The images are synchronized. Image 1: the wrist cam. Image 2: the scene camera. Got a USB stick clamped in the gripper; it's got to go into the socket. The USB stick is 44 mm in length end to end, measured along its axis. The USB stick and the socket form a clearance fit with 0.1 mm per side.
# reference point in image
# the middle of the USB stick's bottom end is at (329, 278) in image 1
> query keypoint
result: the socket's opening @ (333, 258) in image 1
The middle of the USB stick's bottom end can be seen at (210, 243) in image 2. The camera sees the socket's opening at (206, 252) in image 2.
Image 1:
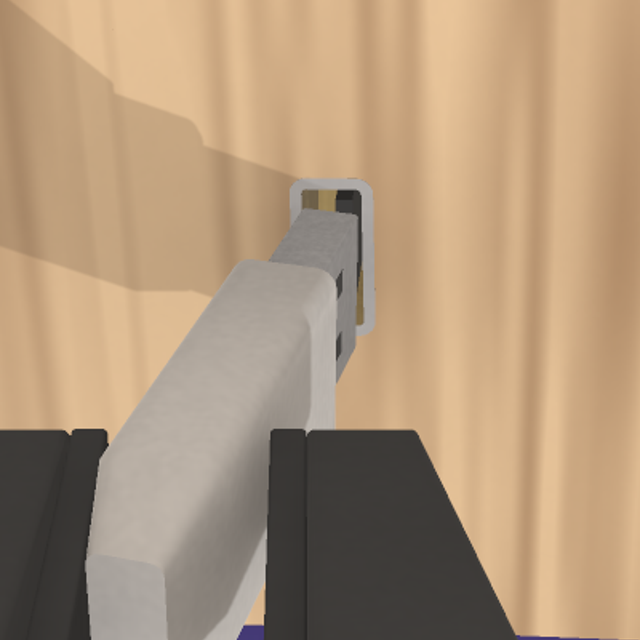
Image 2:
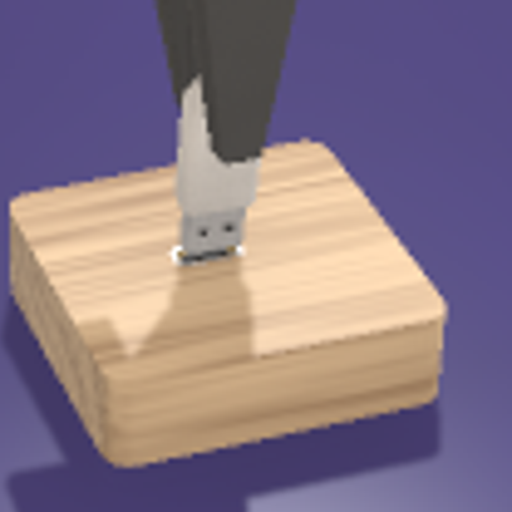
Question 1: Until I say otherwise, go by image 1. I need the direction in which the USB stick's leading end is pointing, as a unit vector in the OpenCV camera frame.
[0.28, -0.45, 0.85]

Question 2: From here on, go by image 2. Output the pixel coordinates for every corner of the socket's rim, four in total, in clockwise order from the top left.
(174, 251), (231, 240), (239, 252), (182, 264)

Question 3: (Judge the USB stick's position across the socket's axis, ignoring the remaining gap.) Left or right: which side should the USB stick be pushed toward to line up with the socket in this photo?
left

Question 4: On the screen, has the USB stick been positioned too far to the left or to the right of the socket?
It has been positioned too far to the right.

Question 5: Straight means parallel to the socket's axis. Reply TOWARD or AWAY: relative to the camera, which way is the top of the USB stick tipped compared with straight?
TOWARD

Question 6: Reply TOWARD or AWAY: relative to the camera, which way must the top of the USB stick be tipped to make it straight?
AWAY

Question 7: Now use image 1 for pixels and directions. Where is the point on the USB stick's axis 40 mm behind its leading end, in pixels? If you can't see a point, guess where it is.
(150, 586)

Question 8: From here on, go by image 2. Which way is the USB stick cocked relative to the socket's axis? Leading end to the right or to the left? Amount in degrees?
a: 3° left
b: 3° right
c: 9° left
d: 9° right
a

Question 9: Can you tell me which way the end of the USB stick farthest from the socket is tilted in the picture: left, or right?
Right

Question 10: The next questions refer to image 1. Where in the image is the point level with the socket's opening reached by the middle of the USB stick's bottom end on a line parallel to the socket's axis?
(332, 266)

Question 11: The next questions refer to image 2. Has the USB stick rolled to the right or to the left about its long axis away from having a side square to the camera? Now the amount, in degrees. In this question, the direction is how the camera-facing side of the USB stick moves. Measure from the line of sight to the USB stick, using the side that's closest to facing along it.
Unclear from this view: probably between 8° left and 27° right. I'd look again from closer, or from another side.

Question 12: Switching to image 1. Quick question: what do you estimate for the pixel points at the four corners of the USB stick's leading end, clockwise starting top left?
(302, 206), (358, 213), (356, 348), (302, 340)

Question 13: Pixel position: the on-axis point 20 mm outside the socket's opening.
(307, 391)

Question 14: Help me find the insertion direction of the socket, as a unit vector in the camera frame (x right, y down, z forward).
[0.10, -0.47, 0.88]

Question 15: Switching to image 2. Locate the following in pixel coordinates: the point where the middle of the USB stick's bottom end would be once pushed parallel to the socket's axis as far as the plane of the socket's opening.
(210, 251)

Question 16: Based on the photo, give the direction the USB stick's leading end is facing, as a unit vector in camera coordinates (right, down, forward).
[0.00, 0.64, 0.77]

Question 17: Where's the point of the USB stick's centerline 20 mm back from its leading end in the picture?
(218, 168)

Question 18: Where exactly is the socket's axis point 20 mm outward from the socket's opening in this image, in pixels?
(209, 167)

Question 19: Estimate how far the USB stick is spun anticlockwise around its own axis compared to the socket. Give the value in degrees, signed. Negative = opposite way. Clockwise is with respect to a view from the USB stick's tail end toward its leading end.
-2

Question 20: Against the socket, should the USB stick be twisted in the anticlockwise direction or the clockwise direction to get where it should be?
anticlockwise

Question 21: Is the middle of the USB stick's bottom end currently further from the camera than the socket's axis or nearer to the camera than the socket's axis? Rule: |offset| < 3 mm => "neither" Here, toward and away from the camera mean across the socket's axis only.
neither
